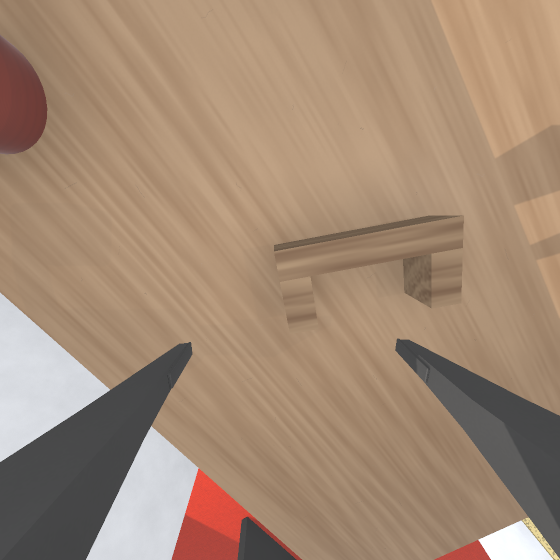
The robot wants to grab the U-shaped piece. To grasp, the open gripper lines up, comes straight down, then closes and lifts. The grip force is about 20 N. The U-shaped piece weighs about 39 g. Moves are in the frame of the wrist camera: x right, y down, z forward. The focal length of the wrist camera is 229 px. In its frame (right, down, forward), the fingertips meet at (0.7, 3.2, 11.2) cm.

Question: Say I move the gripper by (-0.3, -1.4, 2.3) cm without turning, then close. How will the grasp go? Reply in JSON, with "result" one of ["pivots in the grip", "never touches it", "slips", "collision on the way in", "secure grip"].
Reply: {"result": "secure grip"}
